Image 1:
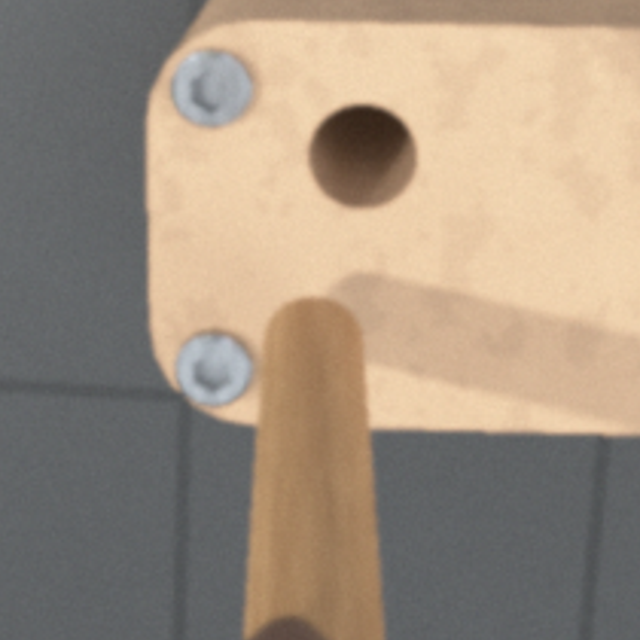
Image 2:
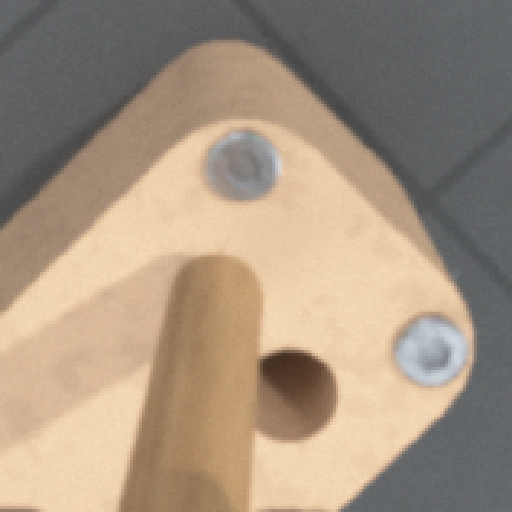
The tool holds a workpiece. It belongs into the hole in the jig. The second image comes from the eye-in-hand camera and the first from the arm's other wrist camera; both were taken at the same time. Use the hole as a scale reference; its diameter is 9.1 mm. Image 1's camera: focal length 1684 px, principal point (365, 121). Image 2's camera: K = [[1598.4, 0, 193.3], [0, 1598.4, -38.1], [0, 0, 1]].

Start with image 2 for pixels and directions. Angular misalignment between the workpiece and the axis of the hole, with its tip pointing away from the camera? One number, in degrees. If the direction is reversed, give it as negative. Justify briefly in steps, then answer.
If it were straight, the workpiece would be seen about 20° from end-on
It's seen about 20° from end-on
Its rear end leans 20 - 20 = 0°
=> 0

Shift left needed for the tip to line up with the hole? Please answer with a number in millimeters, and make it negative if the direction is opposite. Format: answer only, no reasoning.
-5.0

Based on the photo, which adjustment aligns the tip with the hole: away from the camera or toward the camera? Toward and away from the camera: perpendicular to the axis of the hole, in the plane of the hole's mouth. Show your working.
Image 2: tip at (217, 294), hole at (289, 395)
Image 1: tip at (313, 337), hole at (362, 156)
Let g be the gap along the axis, d the offset away from image 2's camera, and s the offset to the right in image 2
s ≈ -5.0 mm
In image 2 it looks -9.5 mm out along the axis: 0.4 g + 0.92 d + 0.04 s = -9.5
In image 1 it looks 15.0 mm out along the axis: 0.26 g - 0.83 d - 0.49 s = 15.0
Solving: g = 6.7 mm, d = -13.0 mm
=> Away

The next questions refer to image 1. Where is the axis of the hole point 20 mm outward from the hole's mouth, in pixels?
(354, 229)

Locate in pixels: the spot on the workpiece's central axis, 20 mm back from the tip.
(313, 459)

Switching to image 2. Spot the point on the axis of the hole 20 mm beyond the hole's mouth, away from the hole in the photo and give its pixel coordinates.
(309, 497)

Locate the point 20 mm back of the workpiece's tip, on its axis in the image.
(203, 385)

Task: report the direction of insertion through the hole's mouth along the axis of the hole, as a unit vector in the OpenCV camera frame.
[-0.02, -0.14, 0.99]

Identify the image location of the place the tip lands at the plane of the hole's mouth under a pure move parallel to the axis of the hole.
(214, 269)

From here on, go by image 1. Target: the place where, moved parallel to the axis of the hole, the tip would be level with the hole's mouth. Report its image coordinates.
(317, 309)

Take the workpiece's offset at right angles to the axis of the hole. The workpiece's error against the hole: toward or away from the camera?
Away
